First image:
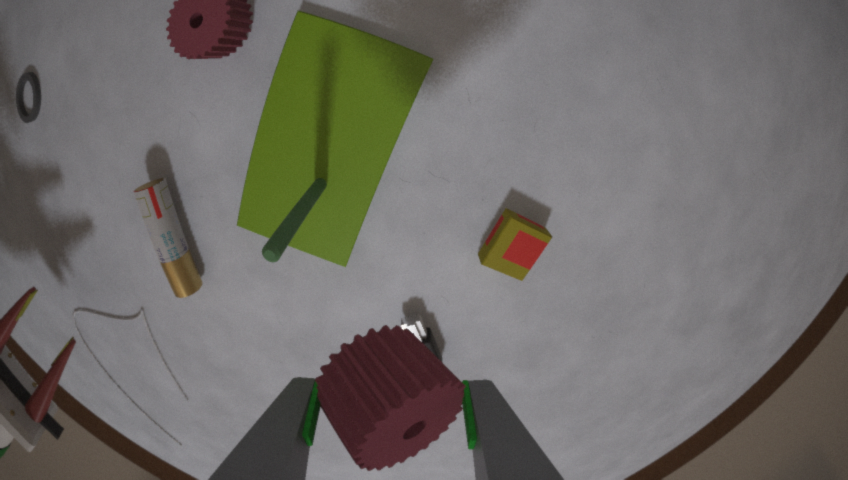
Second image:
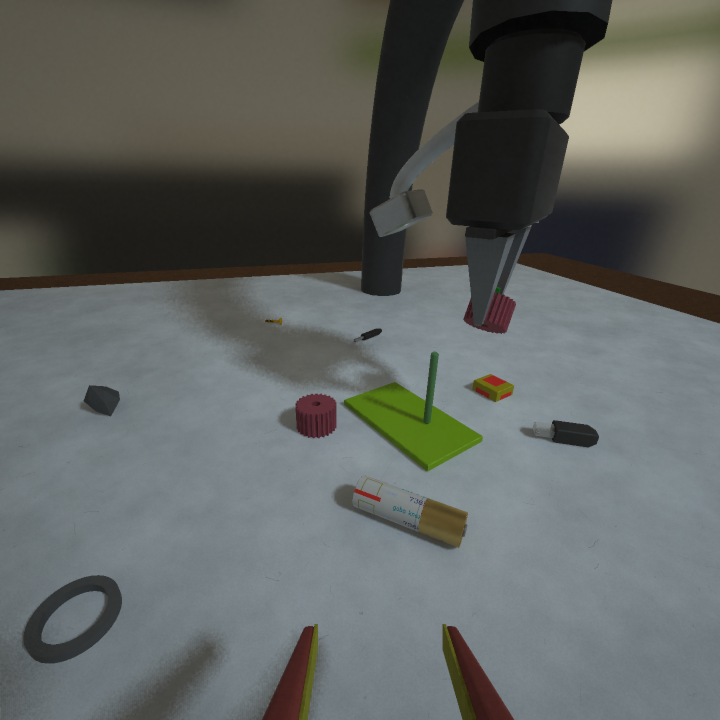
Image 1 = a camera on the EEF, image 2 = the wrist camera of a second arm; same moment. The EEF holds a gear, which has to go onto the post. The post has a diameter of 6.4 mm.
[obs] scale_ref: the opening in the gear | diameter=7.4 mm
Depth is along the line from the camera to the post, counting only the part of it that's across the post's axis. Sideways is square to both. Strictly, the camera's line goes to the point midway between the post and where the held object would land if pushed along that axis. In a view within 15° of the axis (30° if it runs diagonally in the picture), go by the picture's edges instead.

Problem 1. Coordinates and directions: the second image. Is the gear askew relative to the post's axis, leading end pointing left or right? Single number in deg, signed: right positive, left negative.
-11

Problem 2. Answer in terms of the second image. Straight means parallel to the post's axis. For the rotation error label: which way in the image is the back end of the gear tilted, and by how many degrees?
Right, 11°

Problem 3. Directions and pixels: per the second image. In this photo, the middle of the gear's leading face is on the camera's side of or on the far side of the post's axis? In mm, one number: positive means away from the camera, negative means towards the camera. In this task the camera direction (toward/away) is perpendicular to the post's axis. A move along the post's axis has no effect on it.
+23

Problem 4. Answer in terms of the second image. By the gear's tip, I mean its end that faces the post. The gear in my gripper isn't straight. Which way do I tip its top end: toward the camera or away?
Toward the camera.
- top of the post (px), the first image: [269, 255]
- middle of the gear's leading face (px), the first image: [369, 372]
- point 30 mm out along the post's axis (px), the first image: [229, 318]
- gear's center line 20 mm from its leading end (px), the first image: [407, 421]
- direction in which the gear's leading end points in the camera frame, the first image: [-0.59, -0.42, 0.69]
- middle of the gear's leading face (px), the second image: [484, 325]
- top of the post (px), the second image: [435, 352]
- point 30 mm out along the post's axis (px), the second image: [439, 317]
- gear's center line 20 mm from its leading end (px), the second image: [492, 302]
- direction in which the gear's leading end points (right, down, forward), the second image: [-0.35, 0.94, -0.06]
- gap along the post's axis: 19 mm
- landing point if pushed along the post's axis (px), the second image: [480, 347]
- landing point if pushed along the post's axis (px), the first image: [374, 328]
